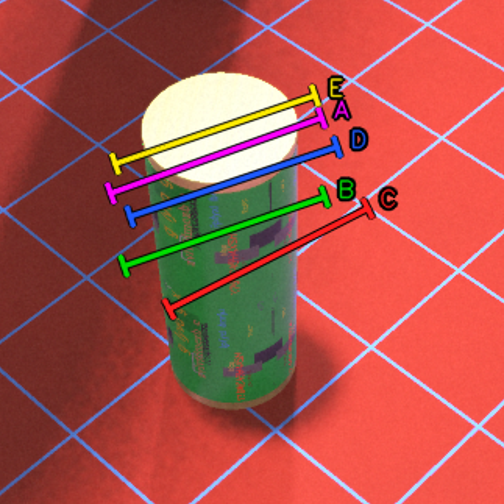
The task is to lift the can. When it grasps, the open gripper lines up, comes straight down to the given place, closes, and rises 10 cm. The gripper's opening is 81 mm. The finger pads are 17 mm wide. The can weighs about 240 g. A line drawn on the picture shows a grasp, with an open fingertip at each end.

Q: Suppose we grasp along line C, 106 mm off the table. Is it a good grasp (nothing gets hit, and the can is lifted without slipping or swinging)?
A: No.
